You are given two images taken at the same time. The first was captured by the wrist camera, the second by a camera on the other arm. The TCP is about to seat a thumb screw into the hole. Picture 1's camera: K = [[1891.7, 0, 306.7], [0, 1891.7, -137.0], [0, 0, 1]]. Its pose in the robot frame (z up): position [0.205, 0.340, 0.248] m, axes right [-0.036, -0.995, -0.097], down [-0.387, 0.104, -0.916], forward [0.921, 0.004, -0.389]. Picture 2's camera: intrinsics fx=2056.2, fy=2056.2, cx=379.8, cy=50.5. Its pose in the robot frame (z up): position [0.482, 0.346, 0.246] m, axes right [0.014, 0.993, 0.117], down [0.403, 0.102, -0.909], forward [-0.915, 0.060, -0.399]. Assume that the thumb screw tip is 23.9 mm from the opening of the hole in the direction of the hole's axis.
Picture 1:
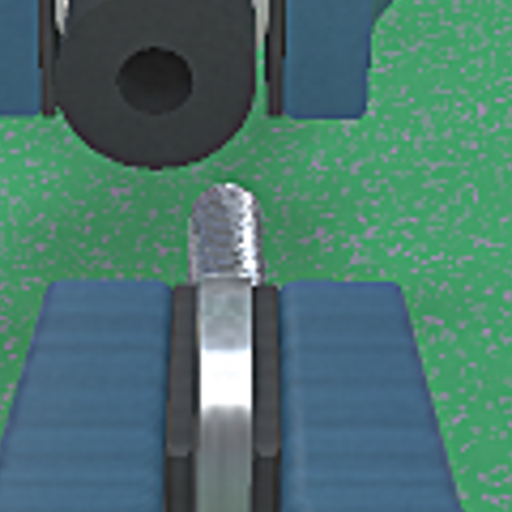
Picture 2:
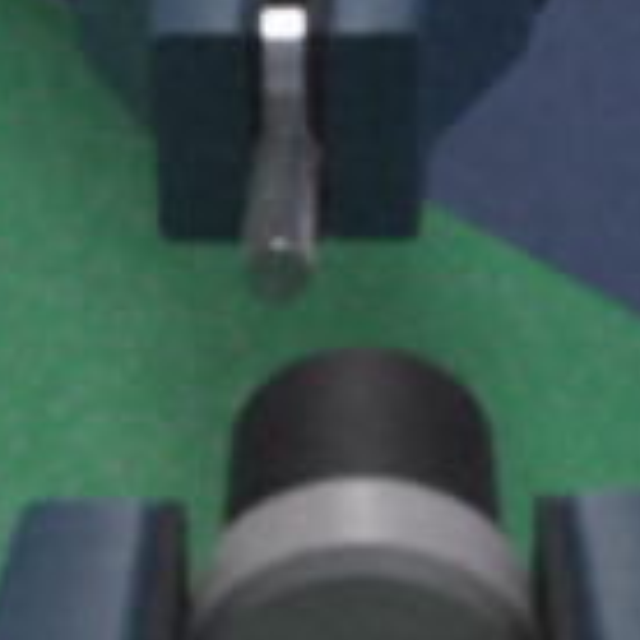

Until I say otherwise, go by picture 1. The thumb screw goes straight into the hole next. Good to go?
No. Move the thumb screw 7 mm left and 1 mm to the far side. Then guide it straight in.
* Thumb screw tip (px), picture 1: x=226, y=214
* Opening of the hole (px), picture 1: x=155, y=81
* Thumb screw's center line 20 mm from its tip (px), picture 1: x=224, y=361
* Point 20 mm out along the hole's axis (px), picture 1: x=145, y=192
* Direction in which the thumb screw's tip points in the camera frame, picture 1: [-0.03, -0.35, 0.93]
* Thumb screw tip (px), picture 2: x=278, y=274
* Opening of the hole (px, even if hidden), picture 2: x=361, y=456
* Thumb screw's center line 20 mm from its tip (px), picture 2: x=285, y=156
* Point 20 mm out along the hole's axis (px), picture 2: x=361, y=302
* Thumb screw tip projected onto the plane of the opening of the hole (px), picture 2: x=266, y=454
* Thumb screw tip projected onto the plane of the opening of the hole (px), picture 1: x=228, y=79
